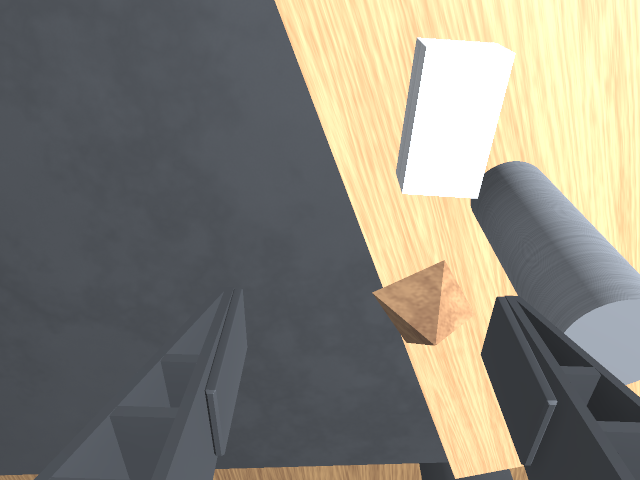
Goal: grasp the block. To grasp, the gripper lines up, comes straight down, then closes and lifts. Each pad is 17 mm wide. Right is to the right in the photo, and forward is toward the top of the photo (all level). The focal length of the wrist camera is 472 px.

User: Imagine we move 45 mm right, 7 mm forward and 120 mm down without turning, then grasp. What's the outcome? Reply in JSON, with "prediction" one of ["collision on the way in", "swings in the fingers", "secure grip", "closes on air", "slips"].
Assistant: {"prediction": "secure grip"}

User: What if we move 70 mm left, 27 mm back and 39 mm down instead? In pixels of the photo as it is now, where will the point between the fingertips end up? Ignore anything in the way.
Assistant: (135, 302)

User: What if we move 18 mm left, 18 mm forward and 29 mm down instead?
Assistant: (290, 190)
